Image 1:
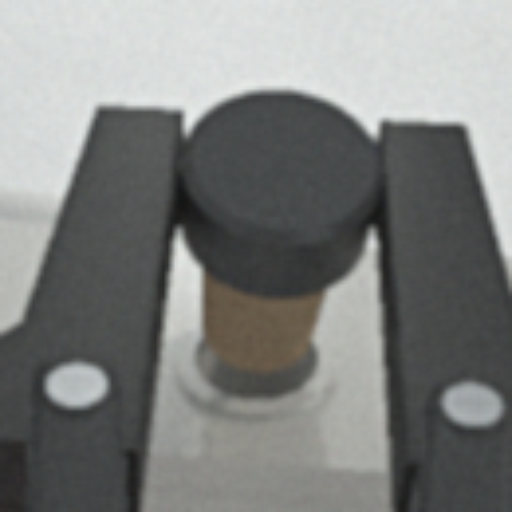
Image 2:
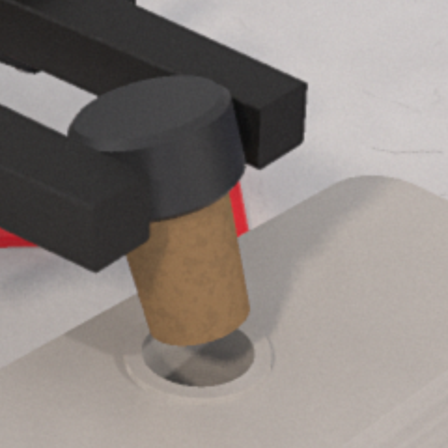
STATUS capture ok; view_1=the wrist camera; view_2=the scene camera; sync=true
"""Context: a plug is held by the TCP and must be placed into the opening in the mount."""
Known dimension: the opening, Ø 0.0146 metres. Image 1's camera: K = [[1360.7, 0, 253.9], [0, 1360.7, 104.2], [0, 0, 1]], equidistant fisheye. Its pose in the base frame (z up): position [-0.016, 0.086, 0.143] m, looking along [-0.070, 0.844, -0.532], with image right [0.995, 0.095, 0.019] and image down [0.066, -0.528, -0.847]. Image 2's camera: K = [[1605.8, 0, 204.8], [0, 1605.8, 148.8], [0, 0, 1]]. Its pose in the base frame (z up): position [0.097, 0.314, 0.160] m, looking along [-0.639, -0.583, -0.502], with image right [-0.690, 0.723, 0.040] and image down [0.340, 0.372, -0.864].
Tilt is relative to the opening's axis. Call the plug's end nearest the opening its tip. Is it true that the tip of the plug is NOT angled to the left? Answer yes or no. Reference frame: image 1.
no
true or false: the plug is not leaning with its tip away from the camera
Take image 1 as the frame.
false
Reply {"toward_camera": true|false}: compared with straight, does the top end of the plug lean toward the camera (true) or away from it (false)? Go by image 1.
{"toward_camera": true}
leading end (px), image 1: (257, 323)
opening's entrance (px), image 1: (256, 356)
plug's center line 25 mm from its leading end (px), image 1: (279, 186)
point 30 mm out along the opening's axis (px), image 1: (262, 143)
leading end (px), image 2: (199, 317)
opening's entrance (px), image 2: (198, 351)
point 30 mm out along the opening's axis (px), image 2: (207, 149)
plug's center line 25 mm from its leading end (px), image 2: (155, 140)
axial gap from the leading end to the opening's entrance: 0.005 m
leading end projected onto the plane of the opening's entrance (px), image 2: (197, 351)
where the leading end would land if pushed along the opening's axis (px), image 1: (256, 356)
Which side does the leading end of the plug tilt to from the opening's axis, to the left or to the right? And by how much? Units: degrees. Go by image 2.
right, 15°
